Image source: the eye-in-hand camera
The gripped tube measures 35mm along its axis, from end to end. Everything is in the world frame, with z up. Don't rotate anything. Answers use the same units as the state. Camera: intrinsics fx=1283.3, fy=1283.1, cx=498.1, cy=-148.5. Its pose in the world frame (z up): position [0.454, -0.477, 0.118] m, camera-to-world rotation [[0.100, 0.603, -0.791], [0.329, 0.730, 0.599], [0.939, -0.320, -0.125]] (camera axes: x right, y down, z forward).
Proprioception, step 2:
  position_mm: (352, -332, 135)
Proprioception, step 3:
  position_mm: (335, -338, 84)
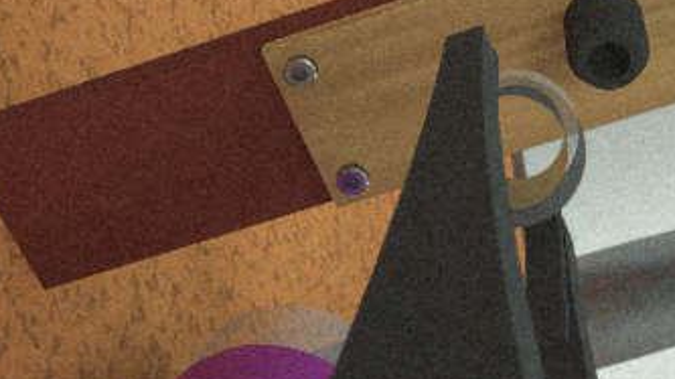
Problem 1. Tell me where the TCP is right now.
(335, -338, 84)

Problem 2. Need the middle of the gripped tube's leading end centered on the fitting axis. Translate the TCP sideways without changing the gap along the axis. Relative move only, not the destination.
(0, 1, 16)

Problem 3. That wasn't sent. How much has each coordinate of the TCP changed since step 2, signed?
(-17, -6, -51)
